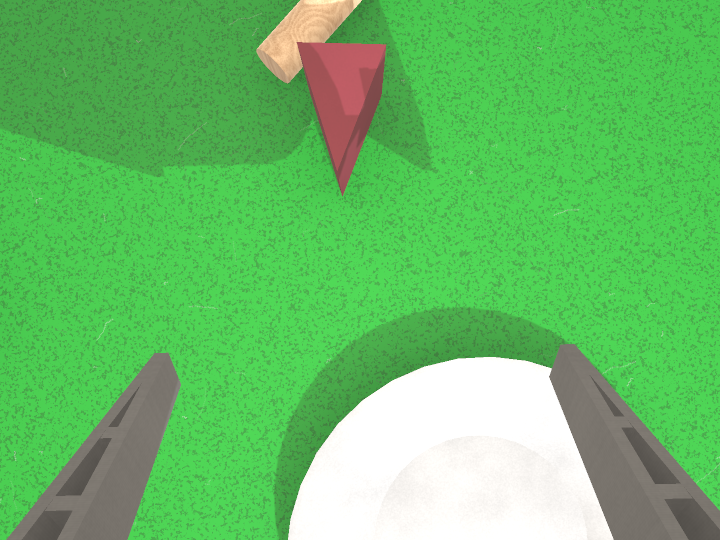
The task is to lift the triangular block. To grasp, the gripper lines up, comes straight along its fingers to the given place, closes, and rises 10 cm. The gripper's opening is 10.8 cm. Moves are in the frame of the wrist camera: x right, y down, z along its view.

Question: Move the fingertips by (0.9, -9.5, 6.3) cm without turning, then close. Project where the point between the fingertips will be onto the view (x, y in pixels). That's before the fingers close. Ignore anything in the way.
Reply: (383, 110)

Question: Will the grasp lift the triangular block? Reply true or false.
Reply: true
